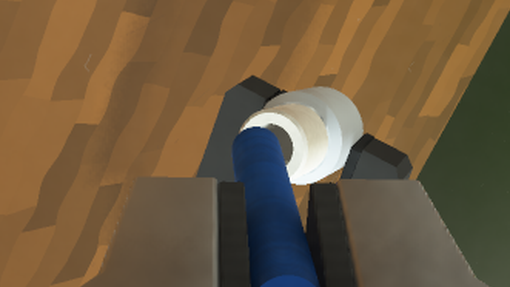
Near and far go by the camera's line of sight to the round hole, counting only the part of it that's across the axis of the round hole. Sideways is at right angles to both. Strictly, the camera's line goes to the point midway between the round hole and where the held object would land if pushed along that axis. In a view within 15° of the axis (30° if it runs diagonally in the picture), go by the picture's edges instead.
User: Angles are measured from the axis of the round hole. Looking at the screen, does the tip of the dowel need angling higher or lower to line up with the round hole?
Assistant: Lower
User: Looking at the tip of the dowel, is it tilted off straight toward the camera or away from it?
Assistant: Away
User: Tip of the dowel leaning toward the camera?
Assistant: No
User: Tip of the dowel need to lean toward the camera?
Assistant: Yes
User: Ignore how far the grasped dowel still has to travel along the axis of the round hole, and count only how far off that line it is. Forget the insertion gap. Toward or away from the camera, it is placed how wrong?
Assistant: Too much toward the camera
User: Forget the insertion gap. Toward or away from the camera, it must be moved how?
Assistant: Away from the camera
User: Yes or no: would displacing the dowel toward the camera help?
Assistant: No
